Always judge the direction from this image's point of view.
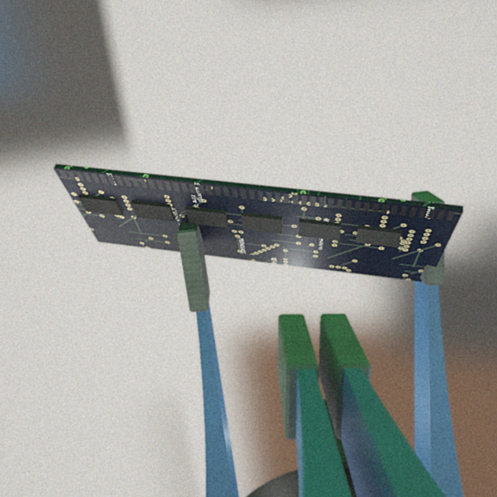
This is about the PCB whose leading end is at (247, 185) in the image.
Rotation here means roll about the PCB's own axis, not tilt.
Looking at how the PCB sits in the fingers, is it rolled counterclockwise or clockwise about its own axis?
Clockwise
